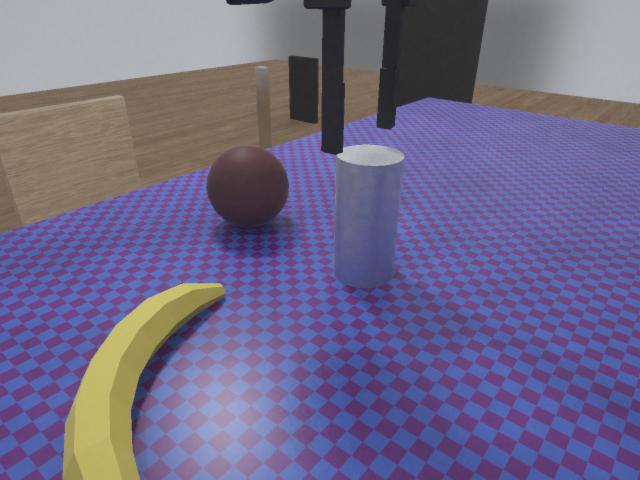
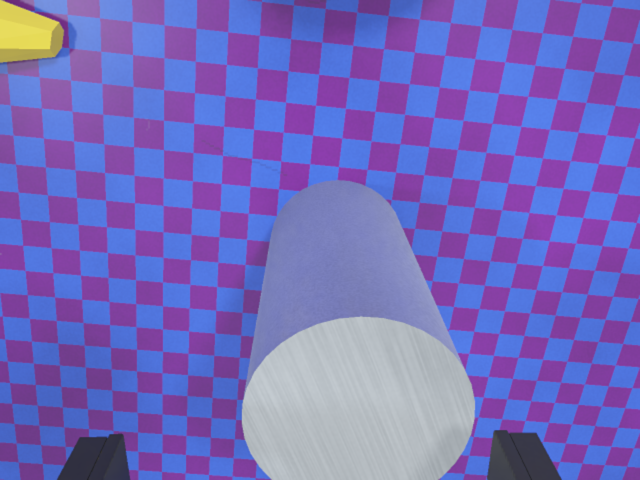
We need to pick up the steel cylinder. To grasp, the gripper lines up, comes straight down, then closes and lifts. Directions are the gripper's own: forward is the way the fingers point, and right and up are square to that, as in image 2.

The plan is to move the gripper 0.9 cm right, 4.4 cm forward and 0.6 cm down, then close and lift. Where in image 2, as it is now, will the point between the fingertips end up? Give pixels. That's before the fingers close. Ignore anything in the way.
(346, 346)

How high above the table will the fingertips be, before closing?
6.0 cm

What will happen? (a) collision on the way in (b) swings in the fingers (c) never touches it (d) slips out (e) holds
e

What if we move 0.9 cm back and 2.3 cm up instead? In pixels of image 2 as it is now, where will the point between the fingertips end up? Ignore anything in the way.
(309, 372)

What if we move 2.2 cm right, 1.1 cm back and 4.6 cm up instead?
(482, 222)

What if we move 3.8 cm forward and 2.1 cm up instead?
(309, 254)

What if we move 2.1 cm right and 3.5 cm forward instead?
(399, 346)
